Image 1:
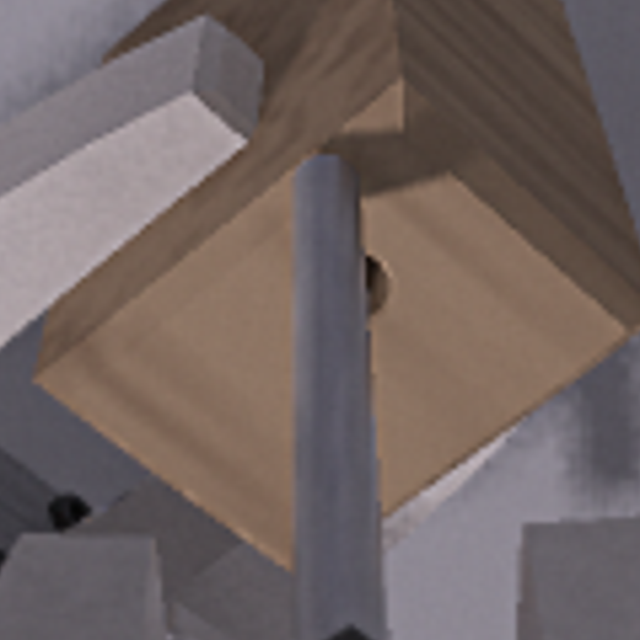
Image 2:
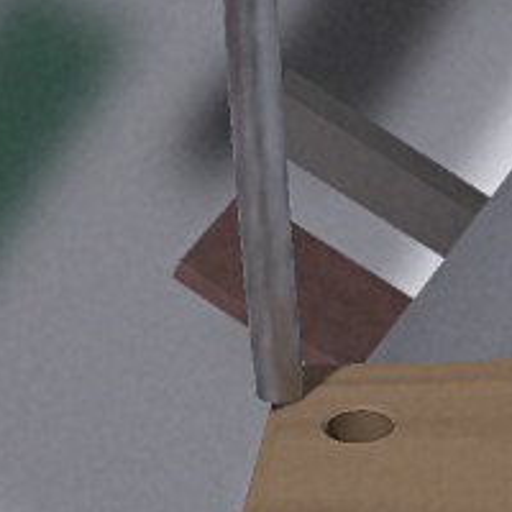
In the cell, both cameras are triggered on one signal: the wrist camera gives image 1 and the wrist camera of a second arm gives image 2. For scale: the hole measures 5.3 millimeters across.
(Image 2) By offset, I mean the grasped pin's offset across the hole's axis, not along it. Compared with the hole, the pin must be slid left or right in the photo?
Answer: Right
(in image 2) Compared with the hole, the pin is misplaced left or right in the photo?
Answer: Left
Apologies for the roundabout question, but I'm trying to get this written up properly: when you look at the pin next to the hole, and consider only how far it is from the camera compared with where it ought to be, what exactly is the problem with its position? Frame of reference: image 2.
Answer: It's too far from the camera
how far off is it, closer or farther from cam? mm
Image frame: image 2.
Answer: farther, 5.4 mm
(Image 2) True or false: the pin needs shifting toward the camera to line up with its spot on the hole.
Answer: True
